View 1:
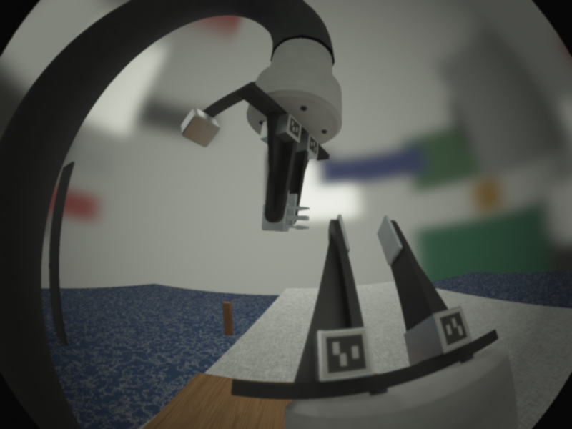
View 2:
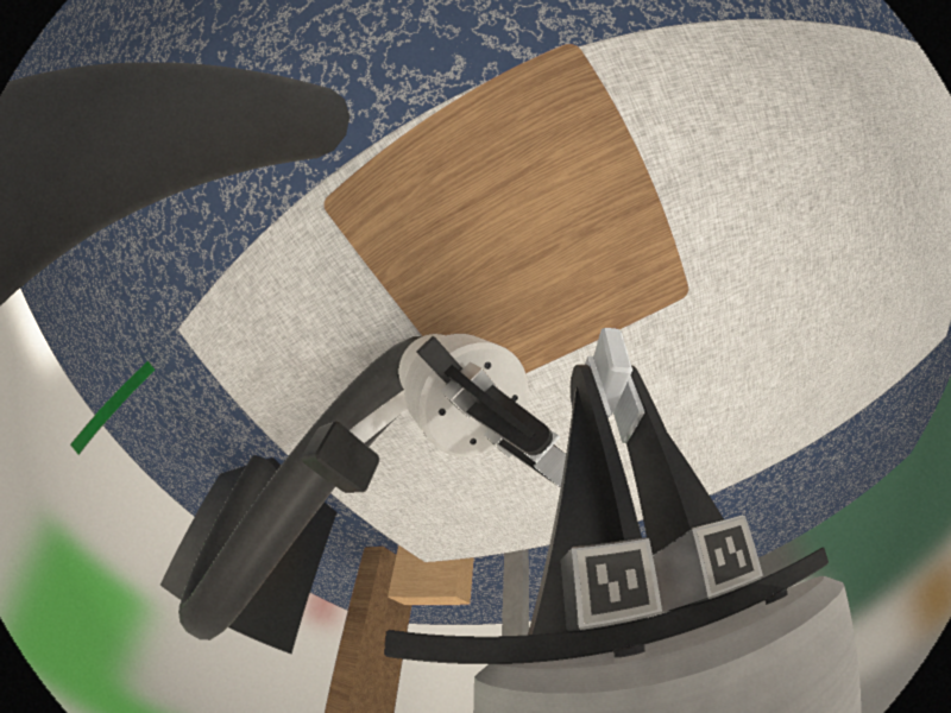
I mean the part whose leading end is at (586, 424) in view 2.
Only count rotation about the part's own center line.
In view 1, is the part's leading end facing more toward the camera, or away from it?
toward
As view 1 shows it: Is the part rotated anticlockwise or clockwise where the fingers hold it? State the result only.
anticlockwise
